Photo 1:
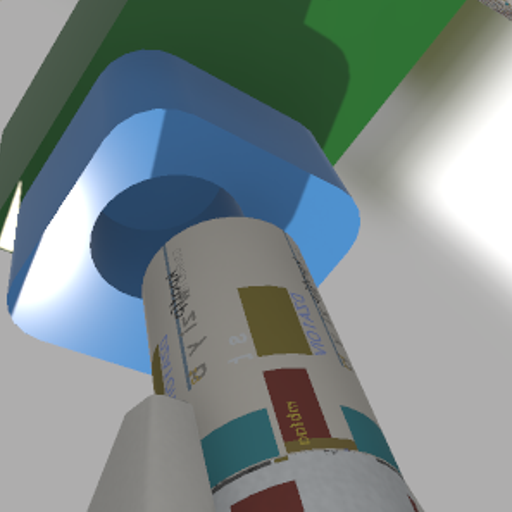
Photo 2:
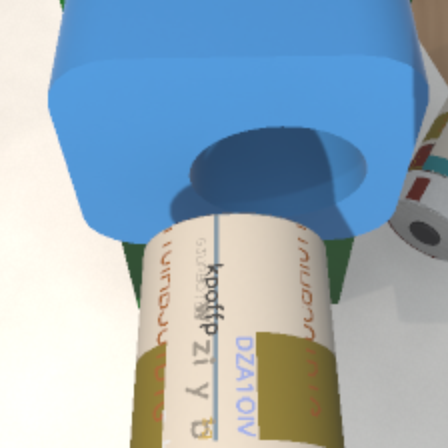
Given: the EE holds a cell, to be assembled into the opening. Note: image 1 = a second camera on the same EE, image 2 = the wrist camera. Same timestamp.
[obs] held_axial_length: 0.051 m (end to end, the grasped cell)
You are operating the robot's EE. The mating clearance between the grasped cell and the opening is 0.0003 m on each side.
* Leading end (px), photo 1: (224, 282)
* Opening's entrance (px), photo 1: (169, 241)
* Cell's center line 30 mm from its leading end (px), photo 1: (272, 454)
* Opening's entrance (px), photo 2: (278, 175)
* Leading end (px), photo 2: (235, 253)
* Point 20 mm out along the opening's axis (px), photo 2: (285, 310)
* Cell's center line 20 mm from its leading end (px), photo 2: (237, 406)
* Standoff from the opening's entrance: 1.0 cm
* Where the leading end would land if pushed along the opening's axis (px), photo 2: (234, 187)
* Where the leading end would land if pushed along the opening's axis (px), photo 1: (212, 240)
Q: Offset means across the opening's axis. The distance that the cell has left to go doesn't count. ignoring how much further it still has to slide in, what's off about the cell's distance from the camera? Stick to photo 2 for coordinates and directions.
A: it's too far
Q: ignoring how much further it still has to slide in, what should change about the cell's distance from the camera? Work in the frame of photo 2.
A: make it closer
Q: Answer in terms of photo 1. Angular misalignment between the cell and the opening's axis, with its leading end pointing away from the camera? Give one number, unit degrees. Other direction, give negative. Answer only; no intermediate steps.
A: 0
